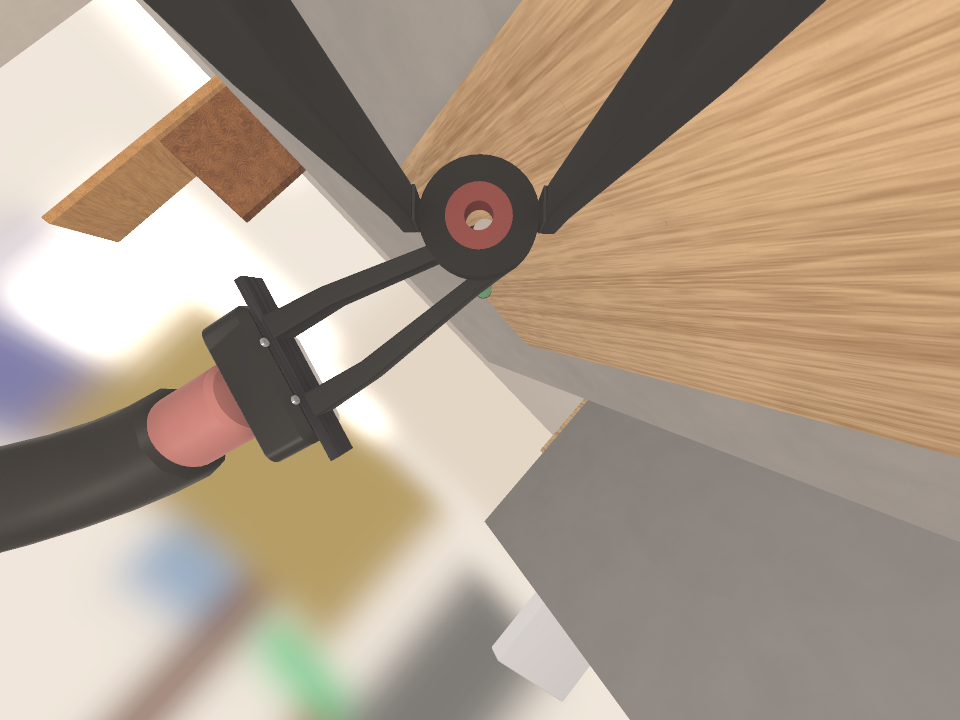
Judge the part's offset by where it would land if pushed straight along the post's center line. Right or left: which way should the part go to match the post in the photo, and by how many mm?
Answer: Right, 2.3 mm

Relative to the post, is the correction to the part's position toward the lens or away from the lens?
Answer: Toward the lens

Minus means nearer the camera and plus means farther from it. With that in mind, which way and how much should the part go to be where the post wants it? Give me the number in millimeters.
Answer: -2.5 mm
